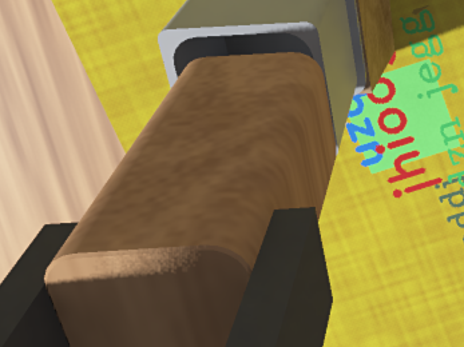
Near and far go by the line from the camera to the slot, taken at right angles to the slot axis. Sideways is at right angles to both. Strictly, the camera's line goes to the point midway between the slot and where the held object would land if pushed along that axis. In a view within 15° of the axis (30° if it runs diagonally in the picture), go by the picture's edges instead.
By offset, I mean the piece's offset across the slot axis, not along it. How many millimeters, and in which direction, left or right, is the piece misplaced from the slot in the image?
3 mm, right
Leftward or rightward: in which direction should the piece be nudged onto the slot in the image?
Leftward
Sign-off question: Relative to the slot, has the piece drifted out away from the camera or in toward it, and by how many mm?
In toward the camera, 2 mm
